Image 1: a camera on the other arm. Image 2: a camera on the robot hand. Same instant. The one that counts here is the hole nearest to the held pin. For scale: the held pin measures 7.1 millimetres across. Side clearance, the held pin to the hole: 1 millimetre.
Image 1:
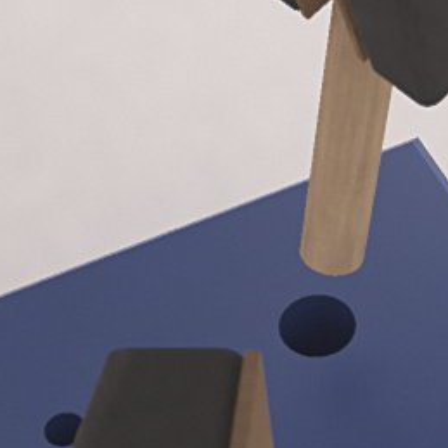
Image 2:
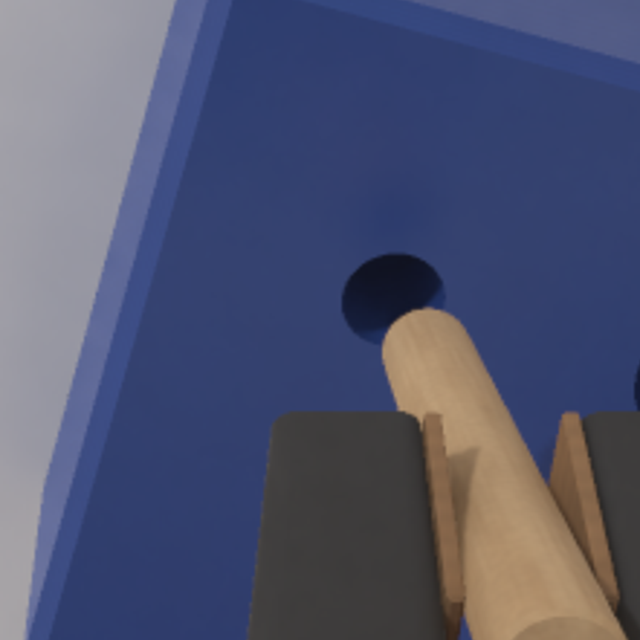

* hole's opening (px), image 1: x=317, y=325
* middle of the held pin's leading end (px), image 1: x=331, y=255
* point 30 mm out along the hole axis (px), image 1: x=304, y=155
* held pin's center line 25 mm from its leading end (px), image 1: x=358, y=74
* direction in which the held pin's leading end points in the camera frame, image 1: [-0.17, 0.71, 0.69]
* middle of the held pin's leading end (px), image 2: x=426, y=350
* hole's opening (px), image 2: x=393, y=300
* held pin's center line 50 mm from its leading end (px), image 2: x=536, y=614
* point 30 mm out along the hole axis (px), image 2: x=439, y=487
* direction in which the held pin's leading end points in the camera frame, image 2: [0.00, -0.29, 0.96]
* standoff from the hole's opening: 0.013 m
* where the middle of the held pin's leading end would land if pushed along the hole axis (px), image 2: x=407, y=281
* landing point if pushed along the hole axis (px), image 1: x=335, y=322
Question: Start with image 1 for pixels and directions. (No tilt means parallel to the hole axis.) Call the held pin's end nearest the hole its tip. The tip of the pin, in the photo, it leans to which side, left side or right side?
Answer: left
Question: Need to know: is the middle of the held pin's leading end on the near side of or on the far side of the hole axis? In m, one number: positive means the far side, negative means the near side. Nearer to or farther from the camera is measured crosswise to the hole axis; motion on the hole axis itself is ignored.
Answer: 0.000
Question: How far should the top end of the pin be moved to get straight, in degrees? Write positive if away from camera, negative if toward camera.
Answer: -9°
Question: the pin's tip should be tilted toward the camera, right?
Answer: no
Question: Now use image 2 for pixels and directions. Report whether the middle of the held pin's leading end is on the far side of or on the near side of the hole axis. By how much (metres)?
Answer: near side, 0.001 m
